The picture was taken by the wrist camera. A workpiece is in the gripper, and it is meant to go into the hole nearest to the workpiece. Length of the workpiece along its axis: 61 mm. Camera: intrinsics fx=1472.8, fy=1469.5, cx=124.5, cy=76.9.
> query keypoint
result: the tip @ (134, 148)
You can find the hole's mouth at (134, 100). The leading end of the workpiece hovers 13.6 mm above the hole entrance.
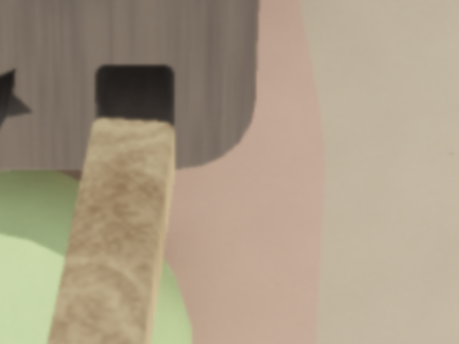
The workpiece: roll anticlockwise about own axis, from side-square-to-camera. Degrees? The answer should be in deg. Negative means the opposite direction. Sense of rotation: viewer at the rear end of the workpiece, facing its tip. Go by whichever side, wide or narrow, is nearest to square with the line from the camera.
8
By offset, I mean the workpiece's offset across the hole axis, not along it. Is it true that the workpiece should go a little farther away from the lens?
No
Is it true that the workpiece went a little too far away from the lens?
Yes
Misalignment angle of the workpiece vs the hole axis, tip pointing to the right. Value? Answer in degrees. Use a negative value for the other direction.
7
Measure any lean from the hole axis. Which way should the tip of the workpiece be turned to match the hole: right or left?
Left
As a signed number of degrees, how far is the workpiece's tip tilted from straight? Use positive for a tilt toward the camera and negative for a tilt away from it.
+12°
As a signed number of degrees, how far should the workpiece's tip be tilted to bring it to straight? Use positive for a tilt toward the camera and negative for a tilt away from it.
-12°
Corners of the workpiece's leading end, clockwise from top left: (97, 118), (170, 123), (169, 178), (99, 173)
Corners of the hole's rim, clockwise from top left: (94, 64), (174, 63), (174, 134), (95, 135)
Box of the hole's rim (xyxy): [94, 63, 174, 135]
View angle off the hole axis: 26°
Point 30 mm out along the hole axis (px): (135, 205)
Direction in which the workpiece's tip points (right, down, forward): [0.12, -0.60, 0.79]
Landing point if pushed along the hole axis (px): (133, 104)
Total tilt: 14°
